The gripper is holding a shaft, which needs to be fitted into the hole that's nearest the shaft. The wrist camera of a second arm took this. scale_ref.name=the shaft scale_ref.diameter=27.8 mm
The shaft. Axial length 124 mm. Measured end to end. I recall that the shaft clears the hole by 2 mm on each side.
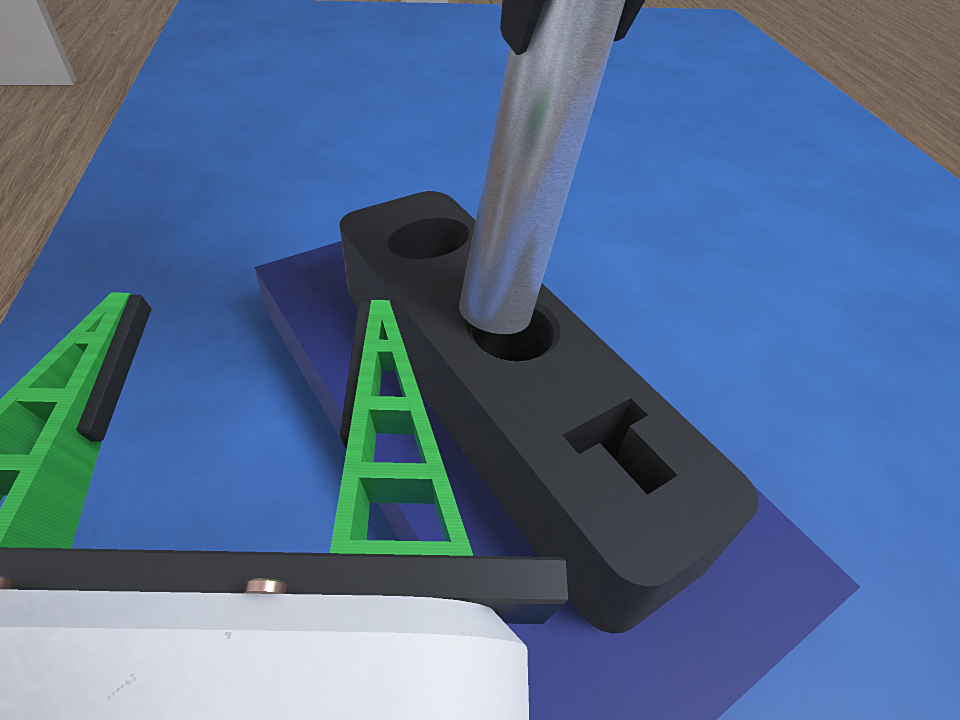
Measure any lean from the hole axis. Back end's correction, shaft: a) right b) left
b
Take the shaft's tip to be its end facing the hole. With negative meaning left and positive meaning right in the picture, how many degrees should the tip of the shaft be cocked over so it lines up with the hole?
6°
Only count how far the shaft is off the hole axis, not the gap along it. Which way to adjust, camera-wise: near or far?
Near.
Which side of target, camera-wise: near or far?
Far.
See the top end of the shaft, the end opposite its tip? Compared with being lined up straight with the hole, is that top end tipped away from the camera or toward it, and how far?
Away from the camera, 8 degrees.
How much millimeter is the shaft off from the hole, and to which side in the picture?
7.6 mm to the left
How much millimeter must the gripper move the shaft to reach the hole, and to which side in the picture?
7.6 mm to the right
